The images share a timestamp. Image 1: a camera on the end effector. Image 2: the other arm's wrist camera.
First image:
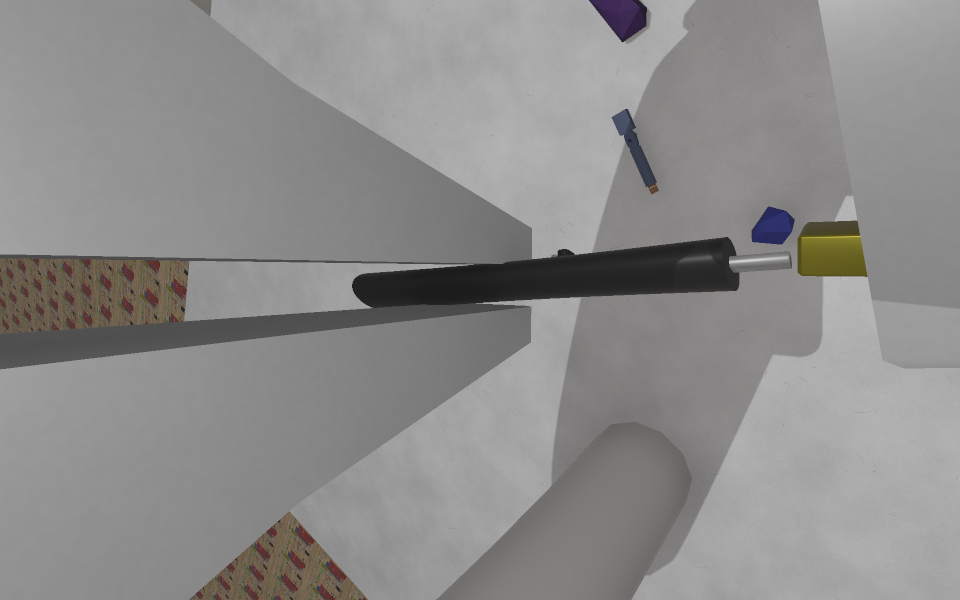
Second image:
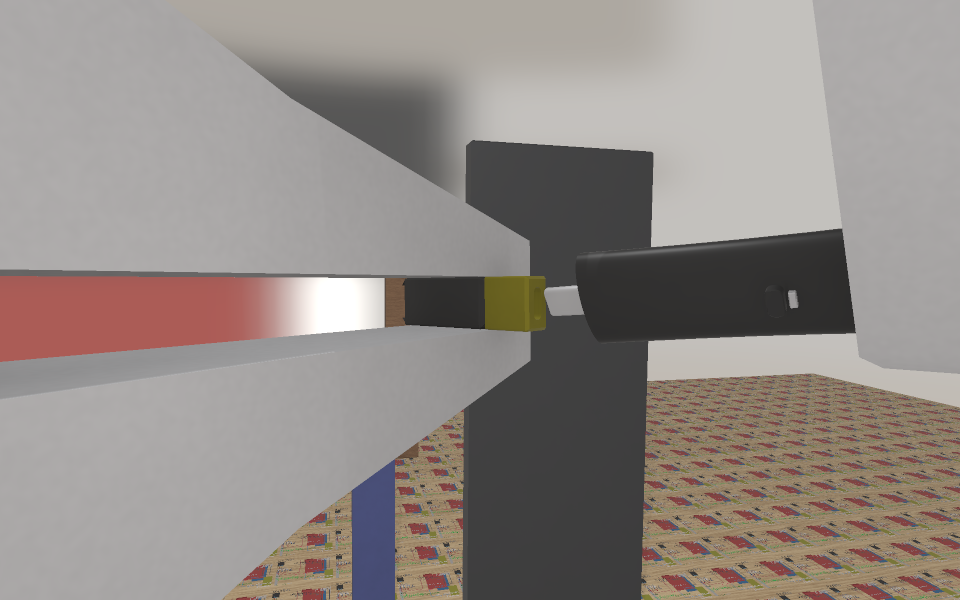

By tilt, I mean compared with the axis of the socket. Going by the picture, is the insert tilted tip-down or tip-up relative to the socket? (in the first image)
tip-up
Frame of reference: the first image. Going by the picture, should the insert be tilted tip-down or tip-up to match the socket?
tip-down
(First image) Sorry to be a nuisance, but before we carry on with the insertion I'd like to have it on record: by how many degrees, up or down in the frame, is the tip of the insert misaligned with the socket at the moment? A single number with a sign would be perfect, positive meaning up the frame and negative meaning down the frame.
+5°
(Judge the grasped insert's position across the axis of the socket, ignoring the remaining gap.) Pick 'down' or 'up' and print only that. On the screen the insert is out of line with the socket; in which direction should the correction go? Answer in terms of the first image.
up
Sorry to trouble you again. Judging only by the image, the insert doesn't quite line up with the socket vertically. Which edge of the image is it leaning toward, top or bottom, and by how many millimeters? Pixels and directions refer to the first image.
Bottom, 1 mm
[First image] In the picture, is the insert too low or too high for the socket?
It's too low in the picture.
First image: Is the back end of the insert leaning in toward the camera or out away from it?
toward
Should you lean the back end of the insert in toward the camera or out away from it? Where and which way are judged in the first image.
away
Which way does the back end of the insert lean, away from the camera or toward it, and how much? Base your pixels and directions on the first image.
Toward the camera, 3 degrees.
